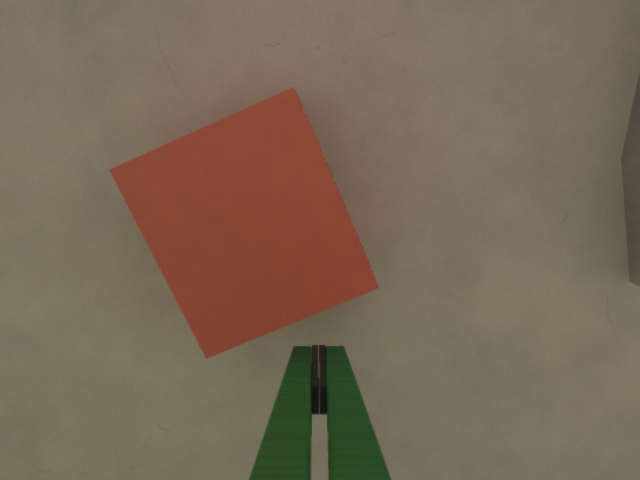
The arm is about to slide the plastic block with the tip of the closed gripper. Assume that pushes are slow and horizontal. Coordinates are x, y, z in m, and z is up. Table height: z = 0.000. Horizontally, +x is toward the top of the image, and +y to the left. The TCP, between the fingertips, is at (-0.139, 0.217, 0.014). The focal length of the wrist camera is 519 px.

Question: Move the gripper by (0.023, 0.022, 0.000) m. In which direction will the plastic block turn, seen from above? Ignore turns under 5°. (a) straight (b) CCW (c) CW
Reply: c

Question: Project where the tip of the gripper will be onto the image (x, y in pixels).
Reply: (248, 287)

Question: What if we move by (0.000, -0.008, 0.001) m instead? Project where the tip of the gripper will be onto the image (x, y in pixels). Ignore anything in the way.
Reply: (344, 358)

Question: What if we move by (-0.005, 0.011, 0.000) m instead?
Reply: (284, 371)

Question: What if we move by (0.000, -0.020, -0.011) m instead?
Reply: (377, 344)
